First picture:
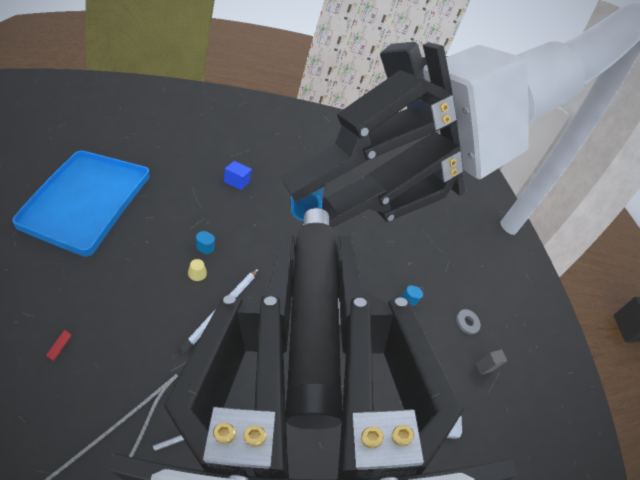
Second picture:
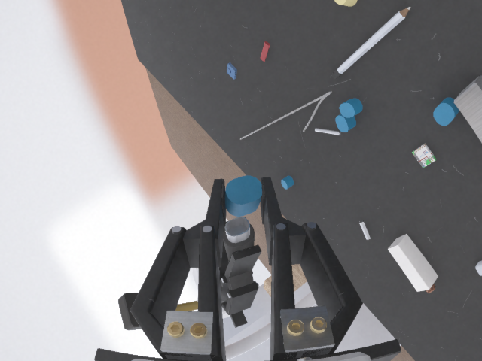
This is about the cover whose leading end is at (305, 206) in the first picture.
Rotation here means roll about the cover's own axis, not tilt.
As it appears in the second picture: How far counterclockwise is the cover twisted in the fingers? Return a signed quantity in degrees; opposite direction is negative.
21
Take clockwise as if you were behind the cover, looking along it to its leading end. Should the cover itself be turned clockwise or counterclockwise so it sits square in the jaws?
Clockwise
